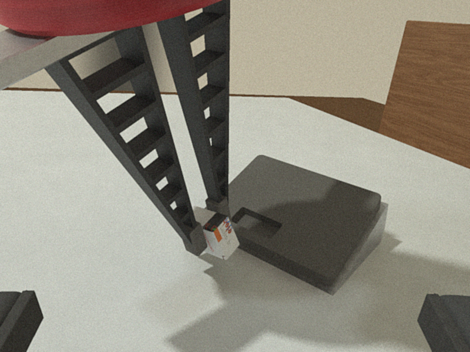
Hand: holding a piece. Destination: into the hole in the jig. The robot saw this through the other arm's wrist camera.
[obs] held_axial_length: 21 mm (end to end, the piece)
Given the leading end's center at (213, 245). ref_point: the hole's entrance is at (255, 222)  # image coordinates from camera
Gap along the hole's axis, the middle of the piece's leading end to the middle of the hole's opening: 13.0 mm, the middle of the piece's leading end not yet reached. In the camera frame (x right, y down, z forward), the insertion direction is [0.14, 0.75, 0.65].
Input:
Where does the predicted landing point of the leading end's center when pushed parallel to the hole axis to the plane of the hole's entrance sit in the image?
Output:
(218, 261)
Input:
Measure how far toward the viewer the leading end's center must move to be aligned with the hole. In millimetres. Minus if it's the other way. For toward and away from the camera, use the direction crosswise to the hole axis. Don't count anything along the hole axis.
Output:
-21.4
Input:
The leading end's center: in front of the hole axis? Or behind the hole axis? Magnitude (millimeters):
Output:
In front, 21.4 mm
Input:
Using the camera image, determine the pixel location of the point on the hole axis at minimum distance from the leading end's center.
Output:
(253, 206)
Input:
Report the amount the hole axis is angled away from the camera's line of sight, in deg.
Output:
43°
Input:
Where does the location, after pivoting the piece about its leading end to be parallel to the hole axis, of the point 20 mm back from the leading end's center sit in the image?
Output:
(206, 219)
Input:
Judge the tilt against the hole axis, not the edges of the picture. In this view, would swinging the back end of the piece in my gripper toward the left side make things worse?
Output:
Yes
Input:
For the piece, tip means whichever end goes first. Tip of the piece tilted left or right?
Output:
Right
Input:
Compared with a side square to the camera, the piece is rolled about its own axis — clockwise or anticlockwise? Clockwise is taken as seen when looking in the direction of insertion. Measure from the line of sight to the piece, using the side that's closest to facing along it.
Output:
Anticlockwise
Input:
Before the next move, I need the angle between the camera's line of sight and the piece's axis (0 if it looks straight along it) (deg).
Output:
49°
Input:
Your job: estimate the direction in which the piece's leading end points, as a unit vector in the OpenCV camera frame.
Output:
[0.30, 0.78, 0.54]
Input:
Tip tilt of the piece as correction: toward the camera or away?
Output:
As correction, the tip should be tilted 7° away from the camera.
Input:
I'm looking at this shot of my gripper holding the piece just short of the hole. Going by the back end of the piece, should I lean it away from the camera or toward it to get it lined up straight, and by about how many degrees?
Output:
Toward the camera, 7°
